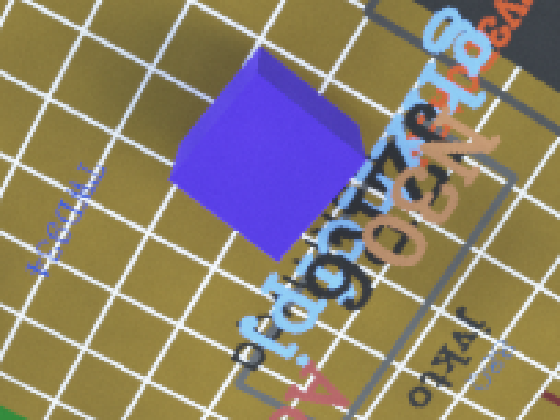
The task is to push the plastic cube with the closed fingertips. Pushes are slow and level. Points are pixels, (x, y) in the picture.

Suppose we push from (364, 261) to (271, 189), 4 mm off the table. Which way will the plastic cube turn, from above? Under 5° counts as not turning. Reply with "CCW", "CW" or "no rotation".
CW
